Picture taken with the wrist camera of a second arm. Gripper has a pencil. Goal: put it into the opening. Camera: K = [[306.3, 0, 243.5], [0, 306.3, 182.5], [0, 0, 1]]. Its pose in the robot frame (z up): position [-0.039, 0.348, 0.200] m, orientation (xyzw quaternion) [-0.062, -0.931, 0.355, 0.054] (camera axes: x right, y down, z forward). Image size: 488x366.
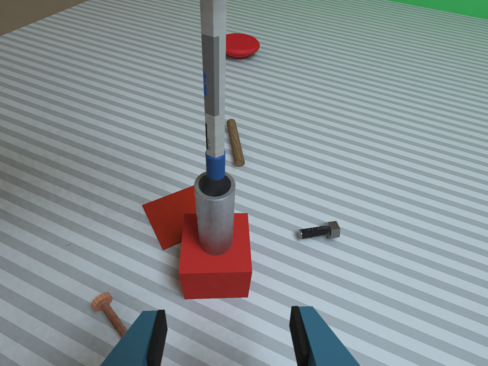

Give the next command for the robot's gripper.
It's lined up and straight, so push it straight in.

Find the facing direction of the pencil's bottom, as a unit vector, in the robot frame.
[0.00, 0.00, -1.00]

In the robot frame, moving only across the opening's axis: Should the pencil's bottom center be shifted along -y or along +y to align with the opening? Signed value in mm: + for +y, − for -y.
-1.4

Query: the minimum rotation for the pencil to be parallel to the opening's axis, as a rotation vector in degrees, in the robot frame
[0, 0, 0]

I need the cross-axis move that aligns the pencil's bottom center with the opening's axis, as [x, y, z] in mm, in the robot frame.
[0.4, -1.4, 0.0]

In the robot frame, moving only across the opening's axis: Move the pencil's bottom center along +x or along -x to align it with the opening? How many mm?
+x, 0.4 mm
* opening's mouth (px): (214, 184)
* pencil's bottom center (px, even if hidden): (215, 174)
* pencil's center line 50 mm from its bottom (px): (214, 73)
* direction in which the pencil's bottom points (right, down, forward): [-0.06, 0.67, 0.74]
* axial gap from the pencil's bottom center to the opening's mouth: 7.8 mm
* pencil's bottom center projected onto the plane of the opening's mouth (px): (215, 186)
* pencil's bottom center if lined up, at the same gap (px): (214, 172)
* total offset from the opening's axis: 1.5 mm
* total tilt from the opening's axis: 0°
